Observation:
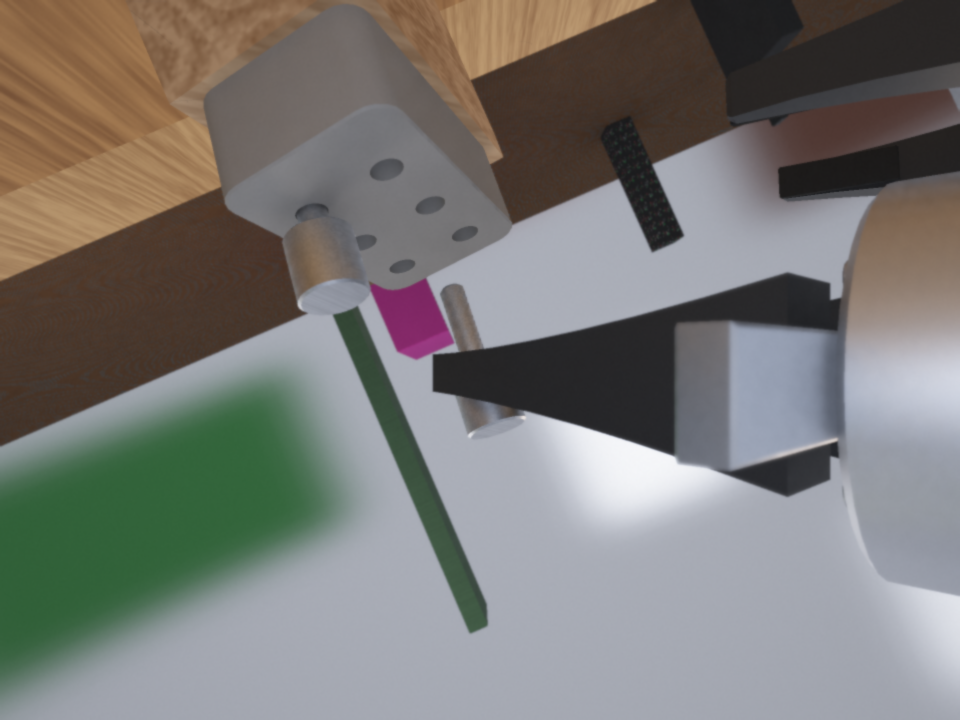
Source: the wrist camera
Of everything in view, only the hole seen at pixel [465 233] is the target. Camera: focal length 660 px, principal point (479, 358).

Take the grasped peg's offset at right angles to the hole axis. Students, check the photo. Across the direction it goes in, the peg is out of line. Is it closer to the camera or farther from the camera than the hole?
Farther
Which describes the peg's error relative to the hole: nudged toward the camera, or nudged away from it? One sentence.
It's nudged away from the camera.
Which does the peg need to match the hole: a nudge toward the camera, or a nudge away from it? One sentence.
It needs a nudge toward the camera.
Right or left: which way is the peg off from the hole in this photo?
It's off to the left.
